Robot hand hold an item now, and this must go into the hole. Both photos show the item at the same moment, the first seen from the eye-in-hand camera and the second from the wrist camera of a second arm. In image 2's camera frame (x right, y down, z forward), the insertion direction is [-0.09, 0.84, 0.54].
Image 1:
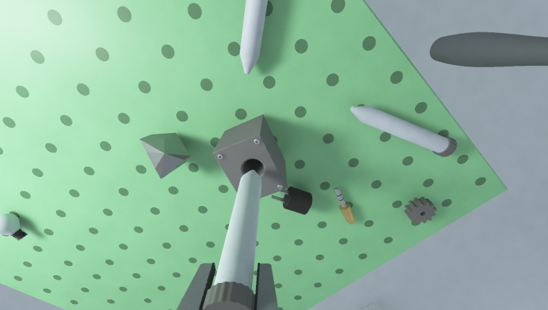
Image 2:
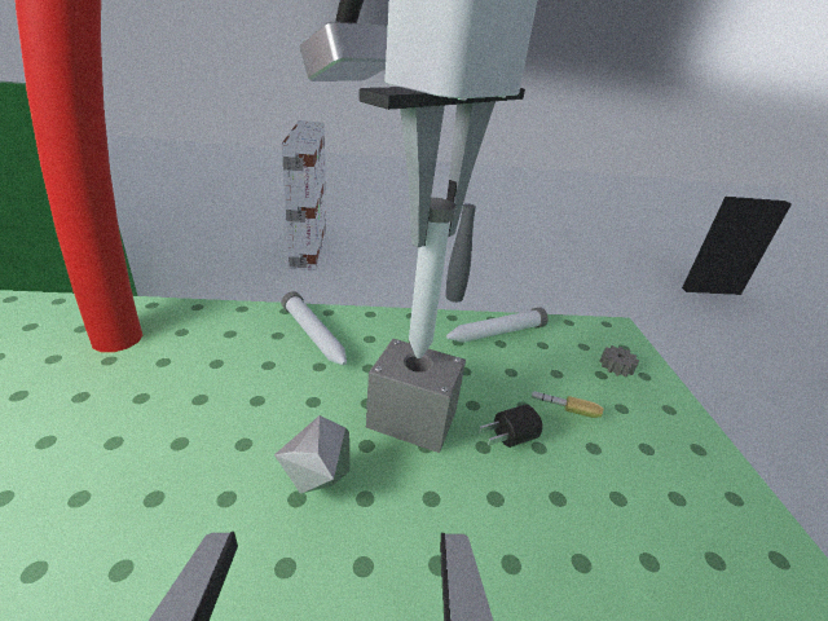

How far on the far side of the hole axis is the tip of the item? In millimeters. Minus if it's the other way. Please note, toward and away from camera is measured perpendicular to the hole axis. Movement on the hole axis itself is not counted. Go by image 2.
0.3
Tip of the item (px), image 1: (252, 171)
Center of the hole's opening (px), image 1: (253, 169)
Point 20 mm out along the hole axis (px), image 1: (251, 181)
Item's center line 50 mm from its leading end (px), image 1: (246, 208)
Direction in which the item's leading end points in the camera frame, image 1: [0.00, -0.44, 0.90]
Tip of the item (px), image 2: (418, 356)
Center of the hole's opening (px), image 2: (418, 362)
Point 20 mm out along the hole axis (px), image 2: (420, 341)
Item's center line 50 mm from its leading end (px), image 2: (426, 299)
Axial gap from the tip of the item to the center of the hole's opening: 5.3 mm
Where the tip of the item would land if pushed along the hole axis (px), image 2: (418, 362)
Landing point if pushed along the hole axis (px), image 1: (253, 168)
